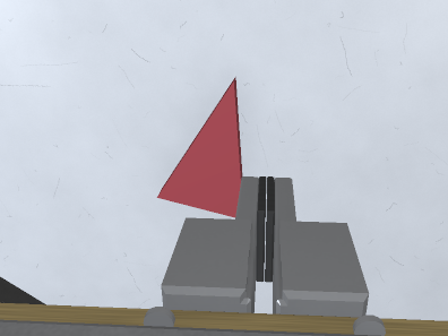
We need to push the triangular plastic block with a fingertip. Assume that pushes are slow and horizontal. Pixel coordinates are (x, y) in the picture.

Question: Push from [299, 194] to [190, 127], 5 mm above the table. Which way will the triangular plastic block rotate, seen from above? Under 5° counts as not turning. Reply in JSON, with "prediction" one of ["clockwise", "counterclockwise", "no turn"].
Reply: {"prediction": "counterclockwise"}
